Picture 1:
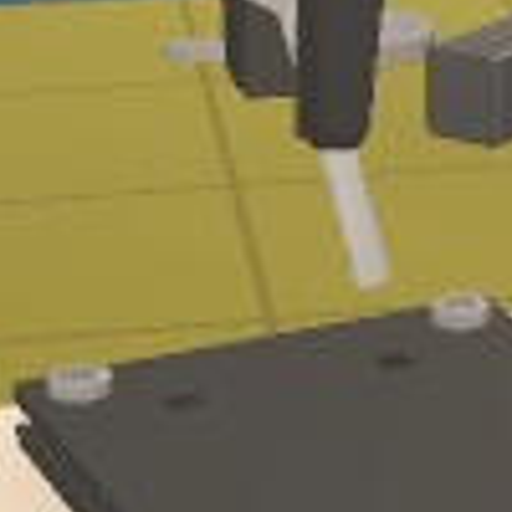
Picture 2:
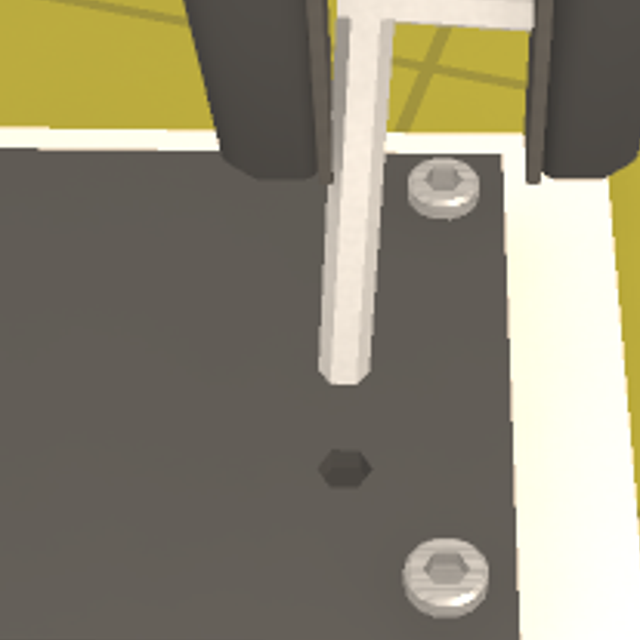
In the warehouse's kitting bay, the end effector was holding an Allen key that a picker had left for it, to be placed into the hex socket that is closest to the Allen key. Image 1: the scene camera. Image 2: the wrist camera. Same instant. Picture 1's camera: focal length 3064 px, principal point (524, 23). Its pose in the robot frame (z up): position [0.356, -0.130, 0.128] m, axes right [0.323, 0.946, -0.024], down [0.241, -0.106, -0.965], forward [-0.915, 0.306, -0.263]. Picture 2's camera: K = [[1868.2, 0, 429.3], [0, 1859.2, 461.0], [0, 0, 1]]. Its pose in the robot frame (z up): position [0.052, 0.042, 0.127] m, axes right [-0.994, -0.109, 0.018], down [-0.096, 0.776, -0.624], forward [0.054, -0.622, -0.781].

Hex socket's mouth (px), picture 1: (395, 361)
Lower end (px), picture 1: (372, 282)
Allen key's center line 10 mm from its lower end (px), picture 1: (348, 194)
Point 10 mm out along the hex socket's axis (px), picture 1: (391, 270)
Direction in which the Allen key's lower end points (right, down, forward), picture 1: [0.24, 0.93, 0.29]
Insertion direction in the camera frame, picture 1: [0.02, 0.96, 0.26]
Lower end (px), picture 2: (343, 373)
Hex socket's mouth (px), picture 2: (344, 468)
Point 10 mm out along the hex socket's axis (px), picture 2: (342, 386)
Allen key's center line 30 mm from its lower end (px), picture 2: (365, 12)
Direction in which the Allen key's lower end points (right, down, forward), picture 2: [-0.08, 0.77, 0.63]
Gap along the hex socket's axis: 9 mm
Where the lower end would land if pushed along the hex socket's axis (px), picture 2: (345, 447)
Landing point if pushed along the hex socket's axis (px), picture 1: (376, 364)
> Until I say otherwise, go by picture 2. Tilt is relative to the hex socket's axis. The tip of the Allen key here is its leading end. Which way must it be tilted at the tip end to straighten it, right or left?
right
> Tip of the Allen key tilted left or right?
Left
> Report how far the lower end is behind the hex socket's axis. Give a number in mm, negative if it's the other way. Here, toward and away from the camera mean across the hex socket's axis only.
2
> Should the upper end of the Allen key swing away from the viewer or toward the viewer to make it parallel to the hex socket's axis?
Toward
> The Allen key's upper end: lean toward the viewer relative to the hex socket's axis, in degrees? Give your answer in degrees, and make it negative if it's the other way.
-11.9
